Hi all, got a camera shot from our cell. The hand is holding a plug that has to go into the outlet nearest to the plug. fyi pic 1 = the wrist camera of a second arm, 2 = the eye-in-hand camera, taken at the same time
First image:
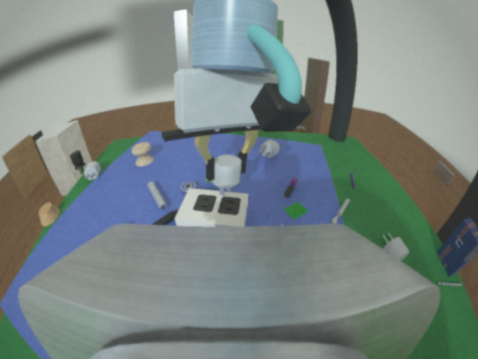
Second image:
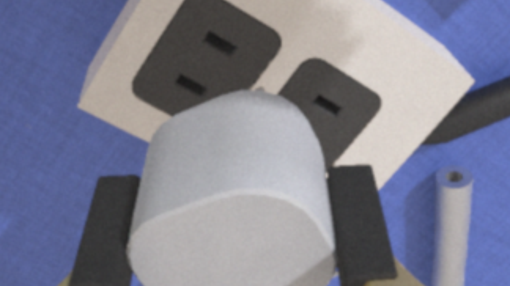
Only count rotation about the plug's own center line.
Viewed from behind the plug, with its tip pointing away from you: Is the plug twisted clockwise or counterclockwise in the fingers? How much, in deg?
Counterclockwise, 23°
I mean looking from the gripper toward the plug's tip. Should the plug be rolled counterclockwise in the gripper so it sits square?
No
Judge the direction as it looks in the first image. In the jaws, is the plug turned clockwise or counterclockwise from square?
Counterclockwise
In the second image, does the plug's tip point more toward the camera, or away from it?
Away
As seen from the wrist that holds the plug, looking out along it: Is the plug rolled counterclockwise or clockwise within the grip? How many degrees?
Counterclockwise, 23°
